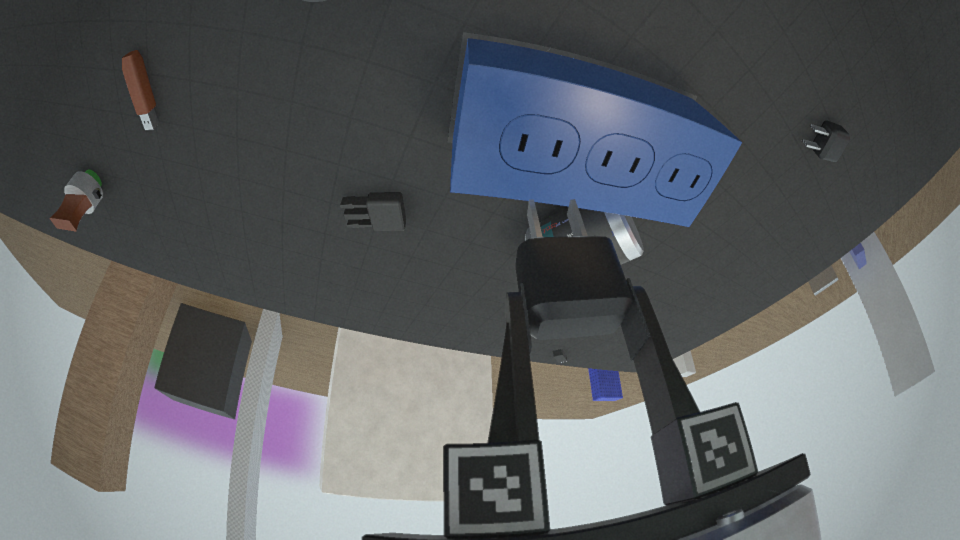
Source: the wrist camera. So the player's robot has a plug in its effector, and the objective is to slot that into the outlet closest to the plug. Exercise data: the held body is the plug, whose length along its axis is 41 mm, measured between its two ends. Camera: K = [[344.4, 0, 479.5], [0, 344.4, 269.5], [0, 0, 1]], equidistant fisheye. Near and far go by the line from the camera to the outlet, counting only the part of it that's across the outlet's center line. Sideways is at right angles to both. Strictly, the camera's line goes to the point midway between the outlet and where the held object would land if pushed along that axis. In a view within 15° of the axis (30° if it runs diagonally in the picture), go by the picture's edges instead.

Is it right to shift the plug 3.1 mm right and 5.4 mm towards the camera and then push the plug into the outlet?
Not yet. Swing the plug's tail end 3° towards the camera, pivoting on its tip. Turn it 10° clockwise, as seen from its tail end. Then make that move, and push it straight in.
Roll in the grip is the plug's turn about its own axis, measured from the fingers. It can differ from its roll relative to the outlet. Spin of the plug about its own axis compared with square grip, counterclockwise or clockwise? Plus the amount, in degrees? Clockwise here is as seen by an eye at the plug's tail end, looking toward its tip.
0°
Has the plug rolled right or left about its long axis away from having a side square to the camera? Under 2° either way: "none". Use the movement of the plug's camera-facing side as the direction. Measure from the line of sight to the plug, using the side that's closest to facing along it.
Right
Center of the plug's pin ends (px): [550, 206]
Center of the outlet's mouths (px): [540, 145]
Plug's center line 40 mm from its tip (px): [579, 323]
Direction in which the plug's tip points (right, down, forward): [-0.05, -0.79, 0.61]
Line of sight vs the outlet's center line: 31°
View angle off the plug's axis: 44°
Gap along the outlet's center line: 26.9 mm
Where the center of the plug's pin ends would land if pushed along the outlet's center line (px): [536, 160]
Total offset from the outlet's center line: 6.2 mm
